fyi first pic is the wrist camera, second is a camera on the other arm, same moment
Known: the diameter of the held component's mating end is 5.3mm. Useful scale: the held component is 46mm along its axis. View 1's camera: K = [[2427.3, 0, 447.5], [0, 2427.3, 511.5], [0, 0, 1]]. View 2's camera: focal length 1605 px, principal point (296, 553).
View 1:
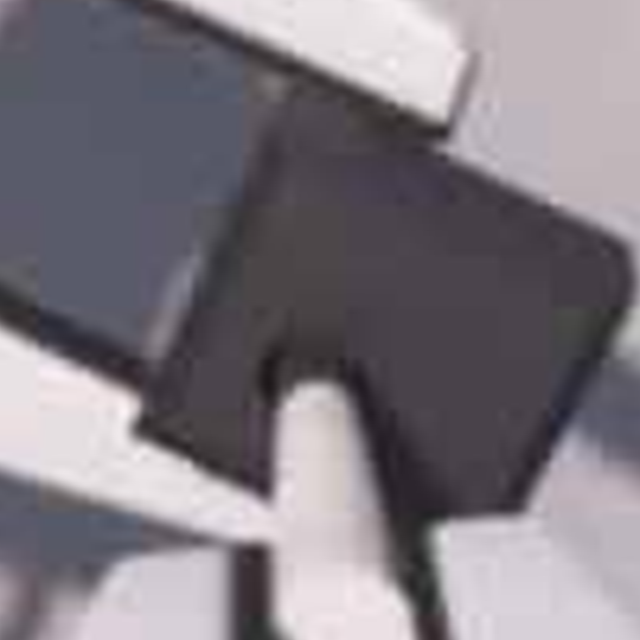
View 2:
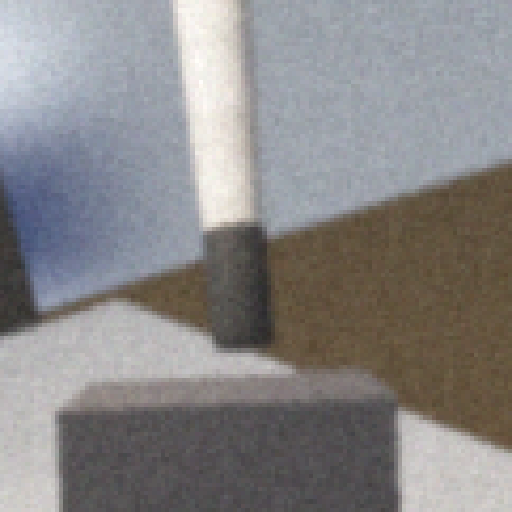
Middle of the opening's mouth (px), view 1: (300, 378)
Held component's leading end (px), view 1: (313, 373)
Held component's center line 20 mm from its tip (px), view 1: (324, 471)
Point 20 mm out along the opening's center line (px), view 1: (277, 477)
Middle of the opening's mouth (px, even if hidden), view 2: (267, 382)
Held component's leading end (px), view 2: (244, 345)
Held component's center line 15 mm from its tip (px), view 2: (229, 171)
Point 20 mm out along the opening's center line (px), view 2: (257, 142)
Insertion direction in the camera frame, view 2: [0.04, 1.00, 0.01]
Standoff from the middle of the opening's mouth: 3.2 mm
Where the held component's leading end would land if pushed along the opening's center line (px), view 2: (246, 384)
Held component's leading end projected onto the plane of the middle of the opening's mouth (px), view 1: (316, 359)
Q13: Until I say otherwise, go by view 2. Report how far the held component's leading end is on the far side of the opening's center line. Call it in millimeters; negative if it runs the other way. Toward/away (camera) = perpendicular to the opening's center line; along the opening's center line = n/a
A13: 0.6
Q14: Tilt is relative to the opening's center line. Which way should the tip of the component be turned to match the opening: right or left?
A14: Left
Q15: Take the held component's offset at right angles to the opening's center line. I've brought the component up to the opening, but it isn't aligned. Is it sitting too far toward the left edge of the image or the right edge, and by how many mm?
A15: The left edge, 1.7 mm
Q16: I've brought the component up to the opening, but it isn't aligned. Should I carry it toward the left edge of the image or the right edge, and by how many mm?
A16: The right edge, 1.7 mm
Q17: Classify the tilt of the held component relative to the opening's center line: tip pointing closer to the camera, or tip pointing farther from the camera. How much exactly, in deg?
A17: 5° closer
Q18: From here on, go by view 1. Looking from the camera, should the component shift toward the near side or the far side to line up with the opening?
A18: Far side
